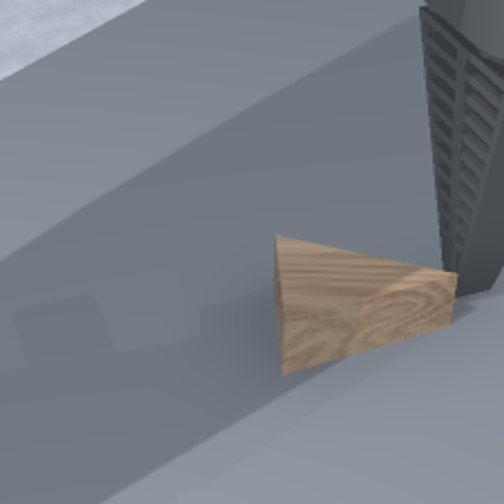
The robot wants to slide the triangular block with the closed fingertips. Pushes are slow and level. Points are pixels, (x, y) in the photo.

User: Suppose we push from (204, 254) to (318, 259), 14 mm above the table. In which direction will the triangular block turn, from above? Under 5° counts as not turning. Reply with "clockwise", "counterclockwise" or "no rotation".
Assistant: clockwise
